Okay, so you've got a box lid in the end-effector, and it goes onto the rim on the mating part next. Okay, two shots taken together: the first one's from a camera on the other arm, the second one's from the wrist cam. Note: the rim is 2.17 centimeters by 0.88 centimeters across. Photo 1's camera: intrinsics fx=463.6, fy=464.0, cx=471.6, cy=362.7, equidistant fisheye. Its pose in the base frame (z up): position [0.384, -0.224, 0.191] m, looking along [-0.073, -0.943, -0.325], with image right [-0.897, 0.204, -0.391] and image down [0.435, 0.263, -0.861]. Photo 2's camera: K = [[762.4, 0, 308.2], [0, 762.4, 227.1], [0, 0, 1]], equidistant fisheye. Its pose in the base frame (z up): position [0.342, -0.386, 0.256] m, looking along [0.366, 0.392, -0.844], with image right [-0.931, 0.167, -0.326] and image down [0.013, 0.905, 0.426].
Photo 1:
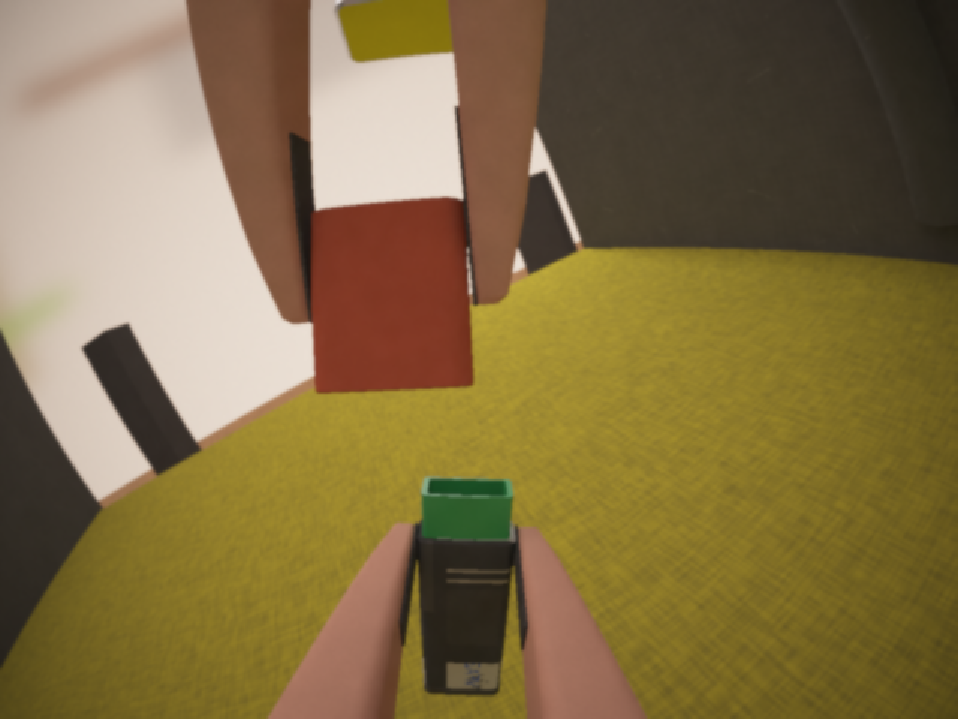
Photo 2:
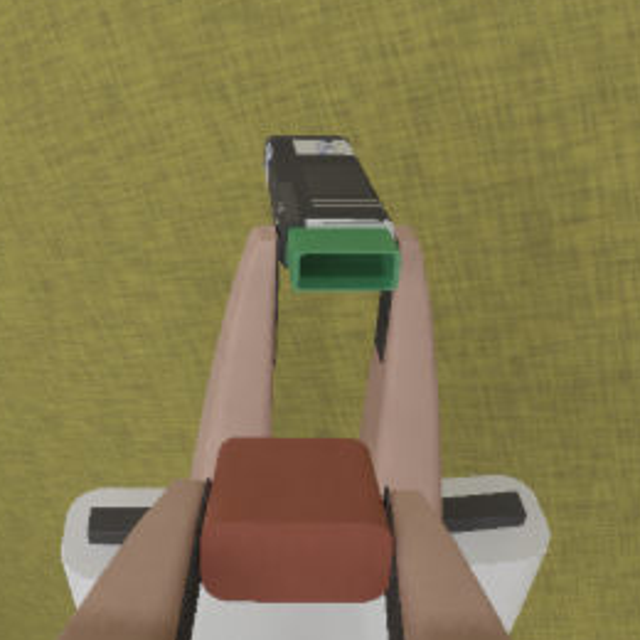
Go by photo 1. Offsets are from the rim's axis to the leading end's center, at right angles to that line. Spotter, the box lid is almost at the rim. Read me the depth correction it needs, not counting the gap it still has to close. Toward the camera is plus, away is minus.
-22.3 mm
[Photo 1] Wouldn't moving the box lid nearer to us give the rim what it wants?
No
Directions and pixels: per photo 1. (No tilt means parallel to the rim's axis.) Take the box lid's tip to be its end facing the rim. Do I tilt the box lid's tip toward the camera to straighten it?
No.
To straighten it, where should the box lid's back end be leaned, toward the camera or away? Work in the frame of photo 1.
It should be leaned toward the camera.
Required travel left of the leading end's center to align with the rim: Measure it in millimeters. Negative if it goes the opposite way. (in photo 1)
-14.2
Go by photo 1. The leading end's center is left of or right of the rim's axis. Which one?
Left
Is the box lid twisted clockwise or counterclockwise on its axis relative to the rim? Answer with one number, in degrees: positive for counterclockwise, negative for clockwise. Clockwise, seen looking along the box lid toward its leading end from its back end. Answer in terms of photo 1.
0
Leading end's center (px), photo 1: (396, 388)
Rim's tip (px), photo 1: (467, 487)
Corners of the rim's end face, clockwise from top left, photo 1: (424, 476), (511, 479), (513, 497), (420, 494)
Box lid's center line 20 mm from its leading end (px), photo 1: (391, 271)
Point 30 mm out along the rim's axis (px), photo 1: (471, 366)
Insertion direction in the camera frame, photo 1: [-0.03, 0.96, 0.26]
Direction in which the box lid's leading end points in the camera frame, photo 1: [0.05, 1.00, 0.00]
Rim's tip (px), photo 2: (346, 271)
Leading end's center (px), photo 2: (293, 472)
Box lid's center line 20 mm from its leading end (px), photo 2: (295, 528)
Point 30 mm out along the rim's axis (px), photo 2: (374, 351)
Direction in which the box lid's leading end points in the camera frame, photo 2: [-0.03, -0.12, 0.99]
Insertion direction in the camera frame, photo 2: [-0.10, -0.38, 0.92]
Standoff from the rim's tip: 32.3 mm
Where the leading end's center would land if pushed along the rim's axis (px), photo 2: (280, 372)
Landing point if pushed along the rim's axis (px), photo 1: (402, 543)
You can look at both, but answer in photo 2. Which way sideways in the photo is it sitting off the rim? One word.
left
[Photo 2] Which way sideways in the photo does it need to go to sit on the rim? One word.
right
